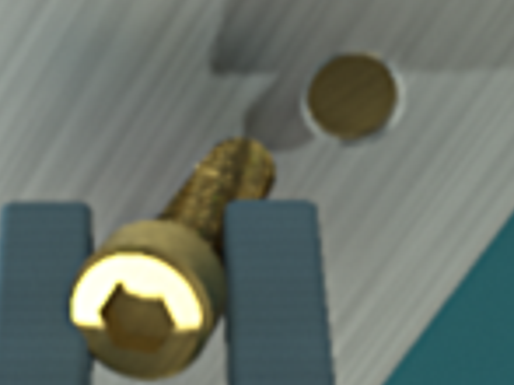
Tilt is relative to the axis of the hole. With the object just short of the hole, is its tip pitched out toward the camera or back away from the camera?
Back away from the camera
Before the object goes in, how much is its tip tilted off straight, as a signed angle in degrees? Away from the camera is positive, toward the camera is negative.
+9°
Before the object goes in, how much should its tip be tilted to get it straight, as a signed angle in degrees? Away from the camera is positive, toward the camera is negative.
-9°
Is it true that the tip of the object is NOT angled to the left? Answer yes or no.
yes
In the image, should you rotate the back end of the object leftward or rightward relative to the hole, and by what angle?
Rightward, 14°
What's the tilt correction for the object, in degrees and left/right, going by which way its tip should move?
14° left
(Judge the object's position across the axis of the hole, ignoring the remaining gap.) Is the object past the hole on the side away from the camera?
Yes
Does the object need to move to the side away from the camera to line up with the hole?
No
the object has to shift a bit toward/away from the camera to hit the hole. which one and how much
toward, 1.9 mm
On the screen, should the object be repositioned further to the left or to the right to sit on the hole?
It should be repositioned further to the right.
